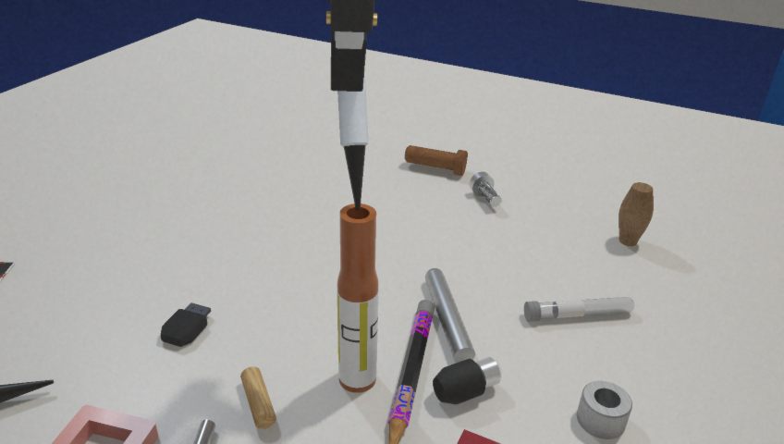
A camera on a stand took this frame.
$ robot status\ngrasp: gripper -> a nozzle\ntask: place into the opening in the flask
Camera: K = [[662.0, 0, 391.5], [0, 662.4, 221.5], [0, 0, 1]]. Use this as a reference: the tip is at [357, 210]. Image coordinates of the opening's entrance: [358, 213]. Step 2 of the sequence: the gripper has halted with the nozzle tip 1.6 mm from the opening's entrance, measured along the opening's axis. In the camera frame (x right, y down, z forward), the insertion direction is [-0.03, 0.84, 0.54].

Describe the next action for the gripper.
Swing the nozzle's back end 3 deg right and 32 deg closer to the camera, pivoting on its tip. Then slide it straight in.
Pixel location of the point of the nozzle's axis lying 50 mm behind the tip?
[352, 102]
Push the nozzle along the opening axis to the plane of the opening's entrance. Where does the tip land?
[357, 213]
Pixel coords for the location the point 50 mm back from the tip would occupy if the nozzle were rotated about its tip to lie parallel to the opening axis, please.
[358, 110]
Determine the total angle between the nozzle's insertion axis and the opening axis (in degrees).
32 deg
